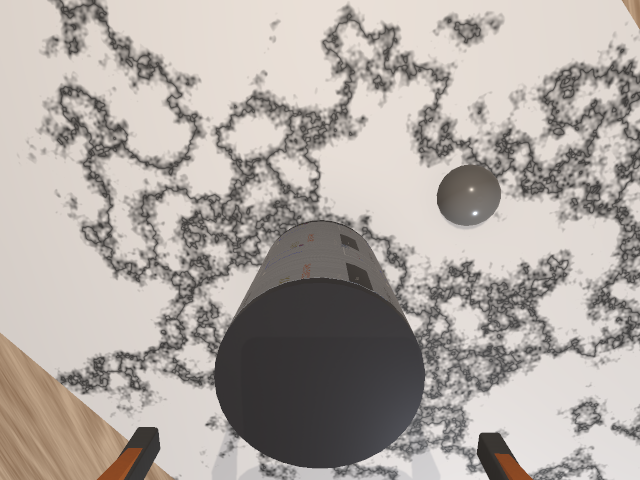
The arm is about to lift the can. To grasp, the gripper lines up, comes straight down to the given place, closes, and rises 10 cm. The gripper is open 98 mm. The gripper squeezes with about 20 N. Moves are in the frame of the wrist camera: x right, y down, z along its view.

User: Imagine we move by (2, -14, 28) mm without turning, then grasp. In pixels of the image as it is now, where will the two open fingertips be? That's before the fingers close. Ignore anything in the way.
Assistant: (196, 362) and (450, 366)

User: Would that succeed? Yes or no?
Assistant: Yes
